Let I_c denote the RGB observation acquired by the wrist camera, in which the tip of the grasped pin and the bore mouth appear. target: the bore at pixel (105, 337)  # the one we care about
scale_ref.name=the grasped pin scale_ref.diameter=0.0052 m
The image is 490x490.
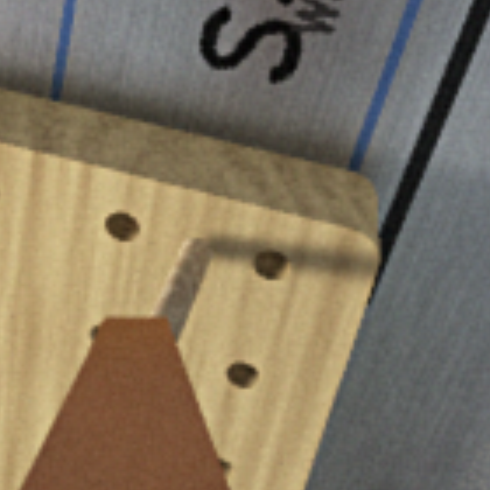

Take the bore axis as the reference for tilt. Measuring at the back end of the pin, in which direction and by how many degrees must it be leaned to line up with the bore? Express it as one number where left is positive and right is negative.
-6°

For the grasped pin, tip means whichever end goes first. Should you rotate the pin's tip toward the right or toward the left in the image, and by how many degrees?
Toward the left, 6°

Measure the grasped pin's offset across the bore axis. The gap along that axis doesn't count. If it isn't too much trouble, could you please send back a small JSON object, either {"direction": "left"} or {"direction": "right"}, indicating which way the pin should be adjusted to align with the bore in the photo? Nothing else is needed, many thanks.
{"direction": "left"}

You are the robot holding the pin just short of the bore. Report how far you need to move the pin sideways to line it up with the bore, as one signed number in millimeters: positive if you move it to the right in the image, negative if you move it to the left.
-10.5 mm

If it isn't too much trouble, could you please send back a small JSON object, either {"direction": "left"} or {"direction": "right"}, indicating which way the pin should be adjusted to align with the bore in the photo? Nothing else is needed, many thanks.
{"direction": "left"}

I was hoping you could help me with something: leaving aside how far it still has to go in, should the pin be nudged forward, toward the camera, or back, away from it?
back
